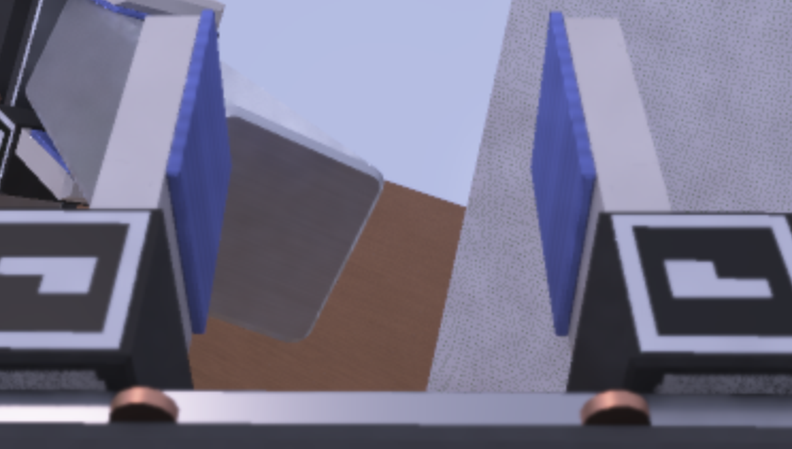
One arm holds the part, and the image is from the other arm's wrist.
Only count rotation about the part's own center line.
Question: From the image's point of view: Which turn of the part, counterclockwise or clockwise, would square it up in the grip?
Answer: counterclockwise
